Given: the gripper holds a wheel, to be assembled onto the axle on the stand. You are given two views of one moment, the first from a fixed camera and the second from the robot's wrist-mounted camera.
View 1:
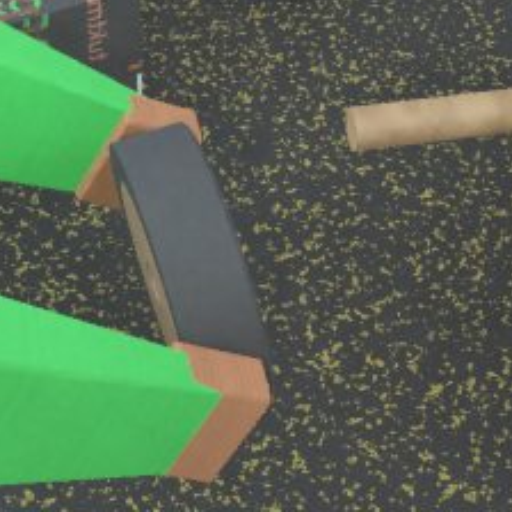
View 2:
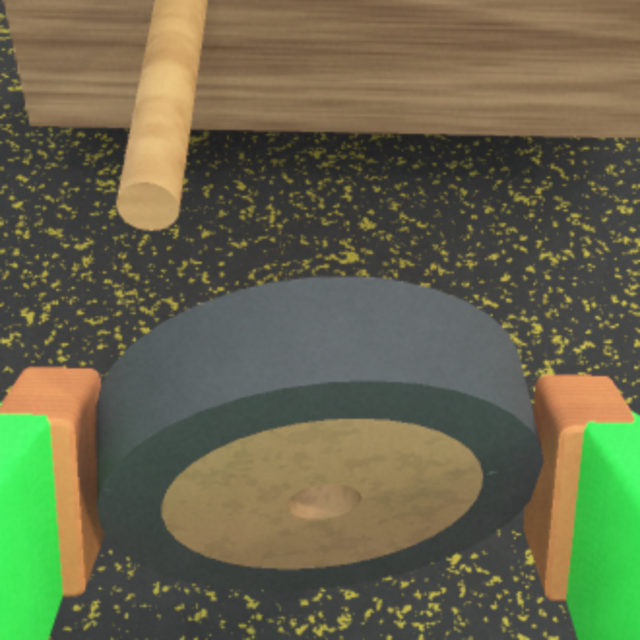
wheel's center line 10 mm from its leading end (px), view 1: (170, 278)
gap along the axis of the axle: 26.7 mm
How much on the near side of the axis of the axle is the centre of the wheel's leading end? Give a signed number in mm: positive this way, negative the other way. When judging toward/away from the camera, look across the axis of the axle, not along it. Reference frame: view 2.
-3.9
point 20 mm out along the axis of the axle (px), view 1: (241, 142)
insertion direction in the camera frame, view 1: [0.98, -0.10, 0.18]
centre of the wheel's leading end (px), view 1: (226, 259)
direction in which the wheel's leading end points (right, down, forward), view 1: [0.94, -0.29, 0.18]
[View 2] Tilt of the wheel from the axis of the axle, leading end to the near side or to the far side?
near side
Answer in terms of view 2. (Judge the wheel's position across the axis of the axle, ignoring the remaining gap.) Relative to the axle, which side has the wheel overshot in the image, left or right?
Right
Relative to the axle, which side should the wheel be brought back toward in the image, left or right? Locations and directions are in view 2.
Left
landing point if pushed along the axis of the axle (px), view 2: (314, 246)
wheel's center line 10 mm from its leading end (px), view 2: (321, 478)
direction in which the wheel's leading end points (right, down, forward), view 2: [-0.12, -0.84, 0.53]
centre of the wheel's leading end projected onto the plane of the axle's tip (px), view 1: (379, 239)
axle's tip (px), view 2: (147, 206)
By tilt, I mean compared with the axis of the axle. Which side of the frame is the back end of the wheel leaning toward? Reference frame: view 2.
Right
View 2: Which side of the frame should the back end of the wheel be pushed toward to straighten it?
Left
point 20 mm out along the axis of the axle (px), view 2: (129, 320)
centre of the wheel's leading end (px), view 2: (311, 402)
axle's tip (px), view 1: (351, 129)
